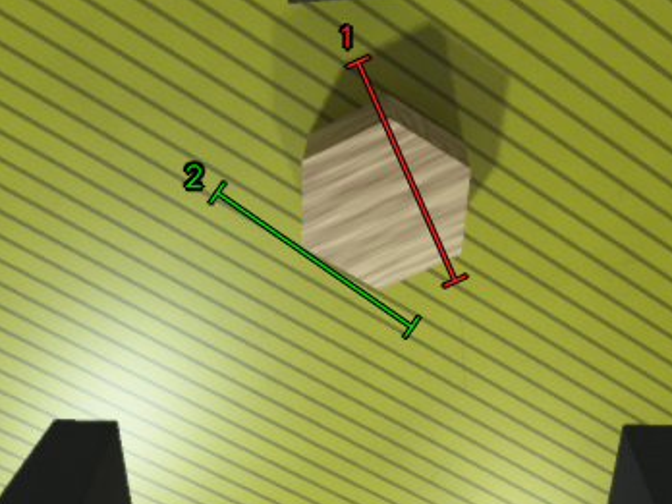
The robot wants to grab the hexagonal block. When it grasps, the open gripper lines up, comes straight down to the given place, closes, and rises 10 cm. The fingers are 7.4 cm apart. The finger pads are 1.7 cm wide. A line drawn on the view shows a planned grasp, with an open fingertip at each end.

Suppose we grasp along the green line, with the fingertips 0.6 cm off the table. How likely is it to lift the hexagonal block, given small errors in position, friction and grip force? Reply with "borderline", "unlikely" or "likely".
unlikely
